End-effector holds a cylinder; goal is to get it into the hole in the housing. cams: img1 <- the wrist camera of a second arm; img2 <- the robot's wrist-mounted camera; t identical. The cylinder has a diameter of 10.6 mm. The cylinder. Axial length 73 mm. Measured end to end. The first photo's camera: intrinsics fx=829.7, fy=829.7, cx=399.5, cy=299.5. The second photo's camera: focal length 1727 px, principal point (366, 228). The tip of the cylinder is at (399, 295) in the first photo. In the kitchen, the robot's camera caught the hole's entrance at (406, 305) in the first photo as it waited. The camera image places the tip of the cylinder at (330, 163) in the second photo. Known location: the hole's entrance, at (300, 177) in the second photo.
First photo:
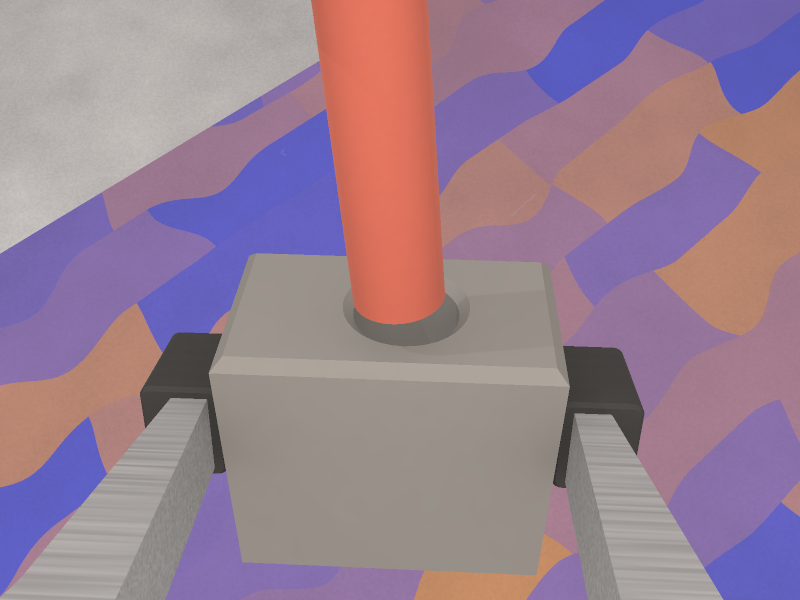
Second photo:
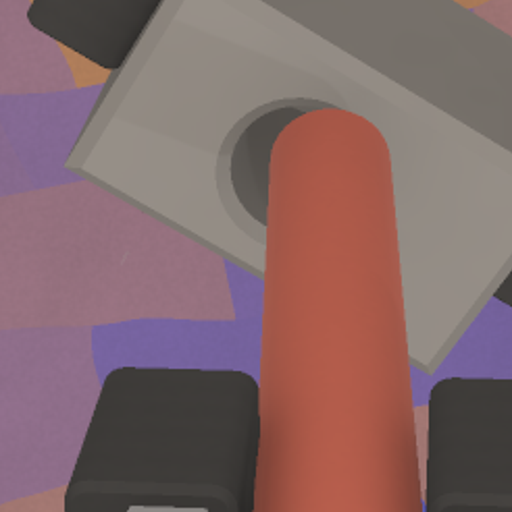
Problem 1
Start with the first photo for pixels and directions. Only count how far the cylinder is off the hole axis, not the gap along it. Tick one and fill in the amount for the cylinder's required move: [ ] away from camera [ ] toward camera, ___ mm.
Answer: Away from camera, 4.5 mm

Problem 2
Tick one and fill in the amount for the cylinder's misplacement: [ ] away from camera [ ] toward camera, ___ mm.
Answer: Toward camera, 4.5 mm

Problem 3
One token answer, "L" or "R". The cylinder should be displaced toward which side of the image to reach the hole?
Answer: R

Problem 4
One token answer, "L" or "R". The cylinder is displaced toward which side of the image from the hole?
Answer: L

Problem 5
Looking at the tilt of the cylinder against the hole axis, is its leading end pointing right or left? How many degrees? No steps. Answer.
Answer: Right, 4.9°

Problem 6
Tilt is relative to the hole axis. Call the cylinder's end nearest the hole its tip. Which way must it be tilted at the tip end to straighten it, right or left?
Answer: left

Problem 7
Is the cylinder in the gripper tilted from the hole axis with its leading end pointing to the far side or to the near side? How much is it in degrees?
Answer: Near side, 1.0°

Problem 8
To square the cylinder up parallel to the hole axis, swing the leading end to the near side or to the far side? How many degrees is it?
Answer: Far side, 1.0°
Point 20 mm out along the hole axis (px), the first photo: (408, 158)
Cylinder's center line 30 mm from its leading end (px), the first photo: (373, 37)
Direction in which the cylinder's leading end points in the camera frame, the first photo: [0.08, 0.81, 0.59]
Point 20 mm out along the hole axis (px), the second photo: (282, 275)
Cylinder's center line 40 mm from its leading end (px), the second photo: (336, 424)
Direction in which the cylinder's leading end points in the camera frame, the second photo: [-0.03, -0.48, 0.88]
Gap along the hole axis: 4.8 mm
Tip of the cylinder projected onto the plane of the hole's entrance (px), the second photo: (333, 142)
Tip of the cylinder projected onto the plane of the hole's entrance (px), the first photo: (398, 328)

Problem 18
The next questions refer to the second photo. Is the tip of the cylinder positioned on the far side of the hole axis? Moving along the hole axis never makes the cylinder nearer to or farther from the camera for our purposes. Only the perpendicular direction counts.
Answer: No

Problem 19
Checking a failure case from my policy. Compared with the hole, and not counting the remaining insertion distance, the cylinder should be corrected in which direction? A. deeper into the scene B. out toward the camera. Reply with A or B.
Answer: A
